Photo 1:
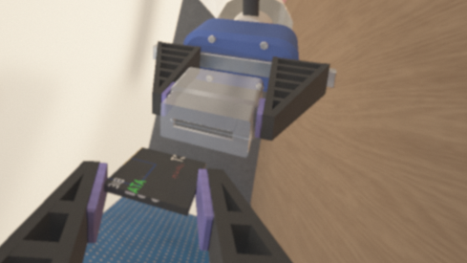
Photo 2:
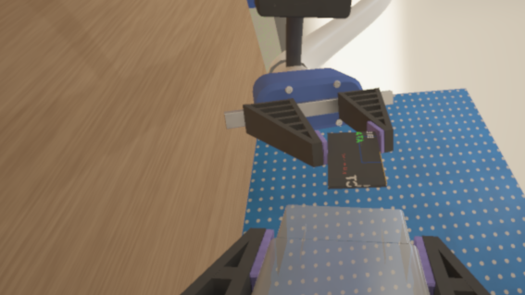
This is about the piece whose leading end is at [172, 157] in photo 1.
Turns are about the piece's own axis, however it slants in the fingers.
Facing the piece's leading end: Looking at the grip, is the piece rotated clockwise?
no
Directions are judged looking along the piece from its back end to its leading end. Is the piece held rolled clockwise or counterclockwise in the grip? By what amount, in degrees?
4.0° clockwise
